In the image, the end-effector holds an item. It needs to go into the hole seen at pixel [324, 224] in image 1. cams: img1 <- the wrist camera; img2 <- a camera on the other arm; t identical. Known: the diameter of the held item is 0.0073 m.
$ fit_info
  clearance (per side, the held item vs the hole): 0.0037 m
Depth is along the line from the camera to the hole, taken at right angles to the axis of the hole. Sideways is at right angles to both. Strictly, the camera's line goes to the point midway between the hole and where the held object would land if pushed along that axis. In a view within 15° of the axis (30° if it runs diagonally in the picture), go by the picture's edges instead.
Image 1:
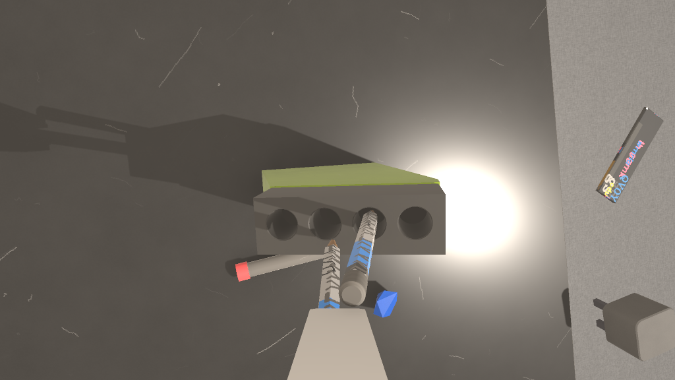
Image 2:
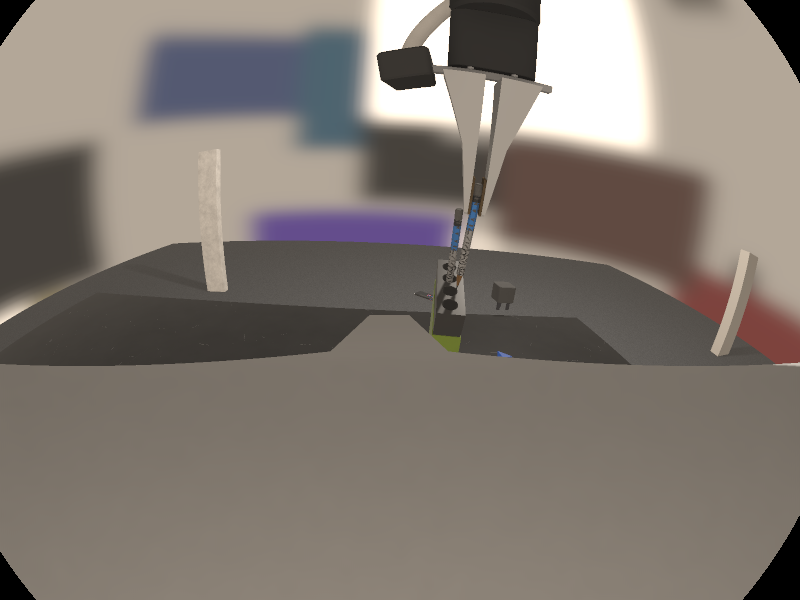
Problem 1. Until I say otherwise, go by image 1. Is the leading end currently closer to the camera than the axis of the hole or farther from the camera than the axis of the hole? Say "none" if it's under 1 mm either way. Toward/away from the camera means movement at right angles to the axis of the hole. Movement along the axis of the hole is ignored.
farther
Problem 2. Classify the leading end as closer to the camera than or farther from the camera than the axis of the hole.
farther
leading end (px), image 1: (332, 238)
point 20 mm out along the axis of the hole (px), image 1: (316, 236)
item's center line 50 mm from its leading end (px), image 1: (329, 288)
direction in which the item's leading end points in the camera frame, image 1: [0.01, -0.23, 0.97]
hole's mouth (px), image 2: (449, 290)
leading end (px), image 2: (456, 288)
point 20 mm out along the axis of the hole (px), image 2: (452, 274)
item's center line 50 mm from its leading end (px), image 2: (467, 243)
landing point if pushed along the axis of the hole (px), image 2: (456, 289)
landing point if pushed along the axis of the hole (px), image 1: (333, 238)
